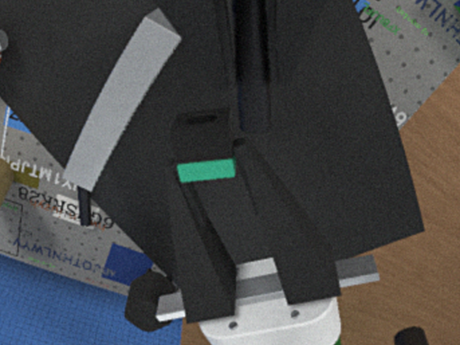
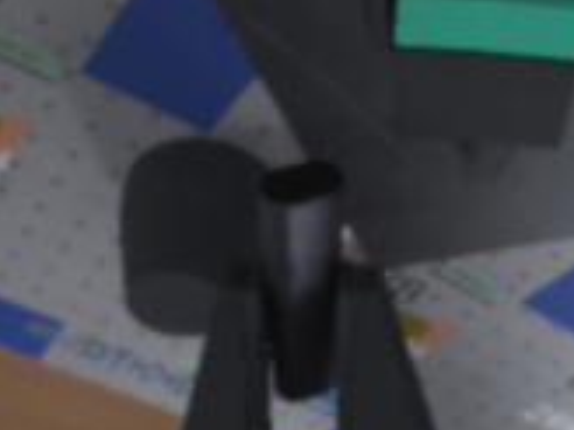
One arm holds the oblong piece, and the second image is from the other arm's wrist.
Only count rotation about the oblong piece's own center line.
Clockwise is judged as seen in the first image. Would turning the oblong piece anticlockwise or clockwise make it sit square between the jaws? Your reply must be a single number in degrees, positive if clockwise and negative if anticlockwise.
-22

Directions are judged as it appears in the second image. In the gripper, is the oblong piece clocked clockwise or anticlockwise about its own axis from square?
Anticlockwise
